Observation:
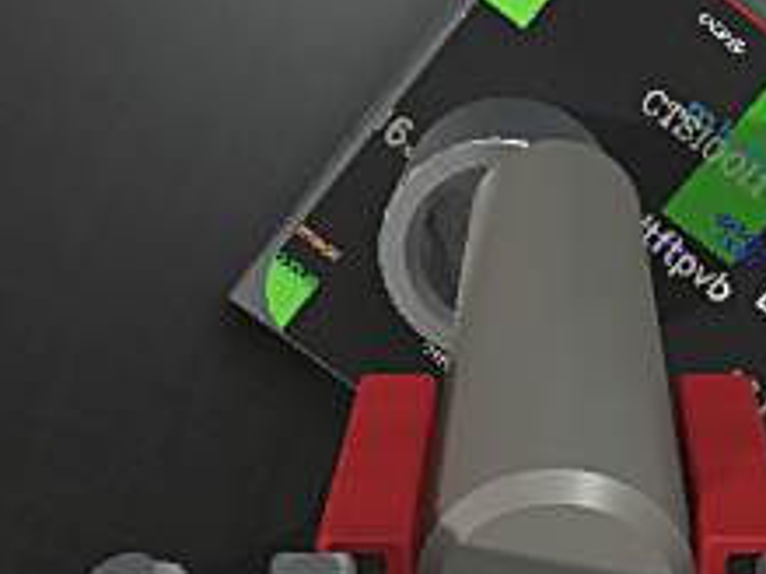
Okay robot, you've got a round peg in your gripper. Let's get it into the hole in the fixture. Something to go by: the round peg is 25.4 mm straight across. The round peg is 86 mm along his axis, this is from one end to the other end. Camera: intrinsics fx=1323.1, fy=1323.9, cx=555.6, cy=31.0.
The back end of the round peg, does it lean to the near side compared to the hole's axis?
No
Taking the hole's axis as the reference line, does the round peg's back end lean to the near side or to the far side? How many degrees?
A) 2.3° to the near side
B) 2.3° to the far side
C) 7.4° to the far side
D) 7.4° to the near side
B
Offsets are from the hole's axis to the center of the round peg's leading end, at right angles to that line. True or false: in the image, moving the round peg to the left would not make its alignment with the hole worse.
True
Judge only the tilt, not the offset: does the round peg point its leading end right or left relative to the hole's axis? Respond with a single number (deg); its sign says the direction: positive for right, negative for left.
-2.4
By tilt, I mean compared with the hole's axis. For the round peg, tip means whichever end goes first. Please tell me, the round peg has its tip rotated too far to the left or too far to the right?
Too far to the left.
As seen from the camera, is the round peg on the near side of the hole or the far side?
near
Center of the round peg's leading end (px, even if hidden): (556, 214)
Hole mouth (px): (498, 255)
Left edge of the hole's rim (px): (417, 242)
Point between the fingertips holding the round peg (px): (556, 435)
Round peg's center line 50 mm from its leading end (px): (556, 390)
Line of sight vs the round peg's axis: 23.4°
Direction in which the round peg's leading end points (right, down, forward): [0.00, -0.27, 0.96]
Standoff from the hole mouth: 6.2 mm
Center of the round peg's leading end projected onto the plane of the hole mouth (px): (557, 200)
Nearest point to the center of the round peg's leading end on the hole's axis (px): (495, 270)
